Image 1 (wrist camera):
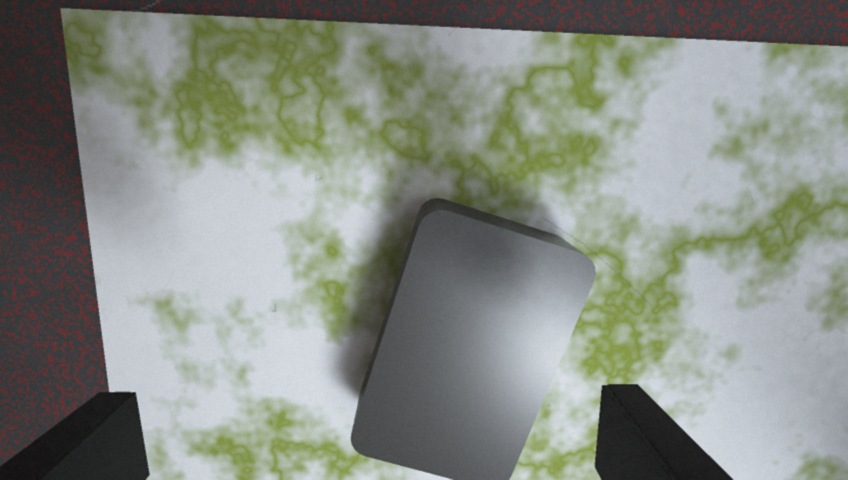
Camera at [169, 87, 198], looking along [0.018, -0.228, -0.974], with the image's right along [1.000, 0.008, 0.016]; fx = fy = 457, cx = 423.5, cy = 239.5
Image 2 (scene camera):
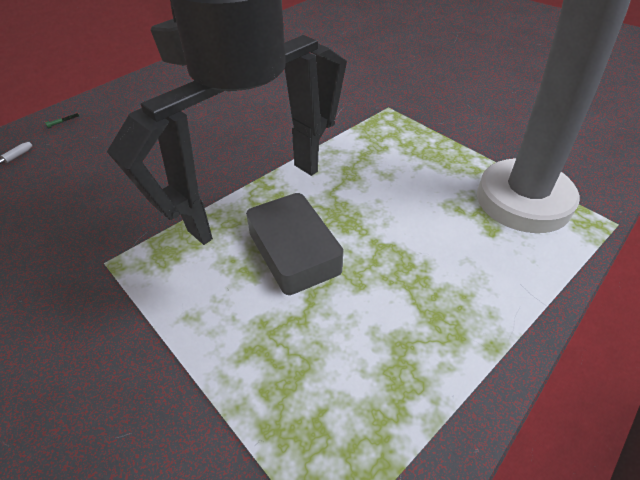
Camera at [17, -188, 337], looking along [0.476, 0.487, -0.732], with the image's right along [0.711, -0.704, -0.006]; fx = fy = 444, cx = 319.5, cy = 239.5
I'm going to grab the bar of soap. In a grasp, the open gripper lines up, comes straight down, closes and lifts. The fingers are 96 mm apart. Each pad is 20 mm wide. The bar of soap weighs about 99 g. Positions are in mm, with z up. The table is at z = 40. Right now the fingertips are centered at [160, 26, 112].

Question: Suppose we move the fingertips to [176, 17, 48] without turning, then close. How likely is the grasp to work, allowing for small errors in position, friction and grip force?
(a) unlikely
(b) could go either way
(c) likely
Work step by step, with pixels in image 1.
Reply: Open fingertips: [298, 336] and [570, 333]
Their height above the table: 8 mm
Way in: clear.
The fingers overlap it by 18 mm from their tips.
Width at the pads: 62 mm
Once gripped, the pads press on it about 15° from head-on.
Weight: about 99 g
Center of mass: [464, 342], 0 mm horizontally from the middle of where it's gripped
The pads can hold that.
Answer: c
